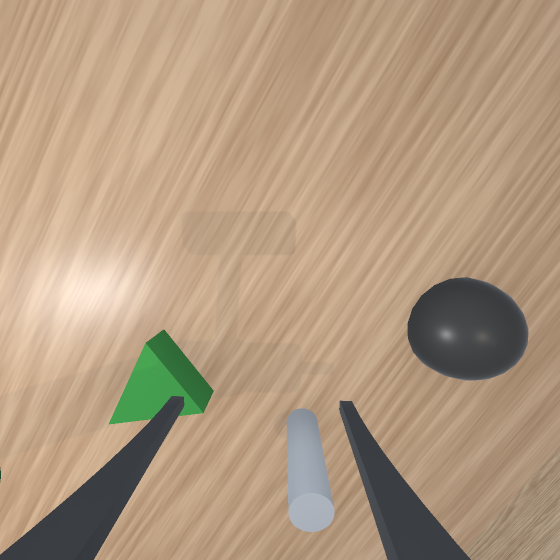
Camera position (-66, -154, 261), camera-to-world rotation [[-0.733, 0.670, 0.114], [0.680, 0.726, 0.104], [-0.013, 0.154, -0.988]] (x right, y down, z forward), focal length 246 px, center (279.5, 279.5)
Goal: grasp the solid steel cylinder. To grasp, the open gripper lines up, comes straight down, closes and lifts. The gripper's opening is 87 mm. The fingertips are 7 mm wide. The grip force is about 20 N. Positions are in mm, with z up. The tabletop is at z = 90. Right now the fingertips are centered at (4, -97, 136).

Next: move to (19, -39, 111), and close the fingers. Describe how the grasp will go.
It's held firmly, and lifts cleanly.

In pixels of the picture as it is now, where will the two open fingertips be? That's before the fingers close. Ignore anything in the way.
(243, 448) and (368, 452)

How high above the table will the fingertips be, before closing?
21 mm

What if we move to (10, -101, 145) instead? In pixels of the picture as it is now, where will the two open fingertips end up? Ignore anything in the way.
(163, 414) and (329, 418)

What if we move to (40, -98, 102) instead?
(166, 401) and (288, 404)

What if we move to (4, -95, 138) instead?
(185, 406) and (343, 410)
